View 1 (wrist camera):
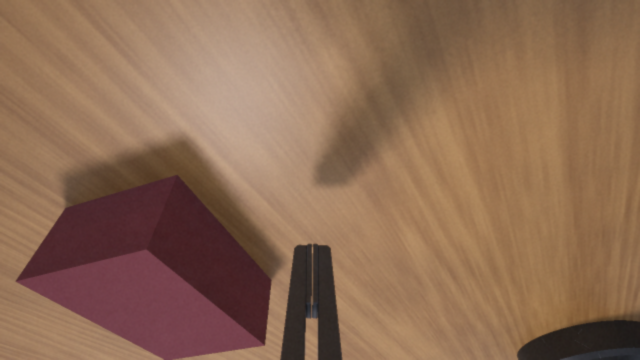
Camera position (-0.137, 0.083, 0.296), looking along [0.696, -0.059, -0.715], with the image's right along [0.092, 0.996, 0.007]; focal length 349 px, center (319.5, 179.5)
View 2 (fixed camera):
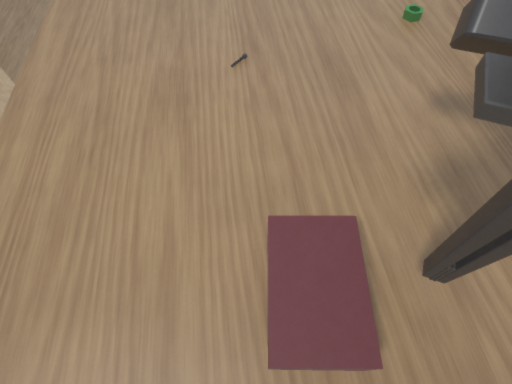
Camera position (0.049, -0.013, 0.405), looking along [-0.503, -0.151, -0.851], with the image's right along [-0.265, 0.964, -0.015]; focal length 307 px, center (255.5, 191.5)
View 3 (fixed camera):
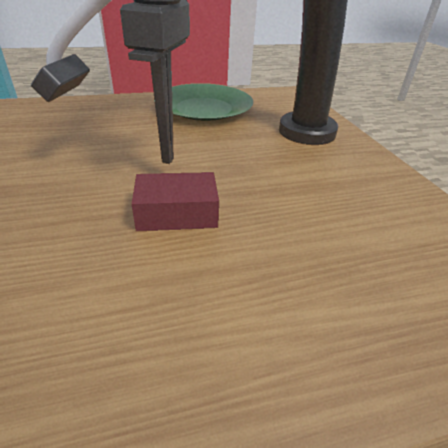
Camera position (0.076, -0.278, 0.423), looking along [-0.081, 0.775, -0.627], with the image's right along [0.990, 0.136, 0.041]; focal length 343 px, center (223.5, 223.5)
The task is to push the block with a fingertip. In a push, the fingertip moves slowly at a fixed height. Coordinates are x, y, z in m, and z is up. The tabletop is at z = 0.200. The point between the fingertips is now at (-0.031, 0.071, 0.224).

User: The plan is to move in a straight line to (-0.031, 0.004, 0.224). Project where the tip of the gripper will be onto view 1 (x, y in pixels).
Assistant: (131, 261)

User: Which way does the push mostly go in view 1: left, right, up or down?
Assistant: left

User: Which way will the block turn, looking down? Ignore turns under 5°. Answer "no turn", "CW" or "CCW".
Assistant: CCW
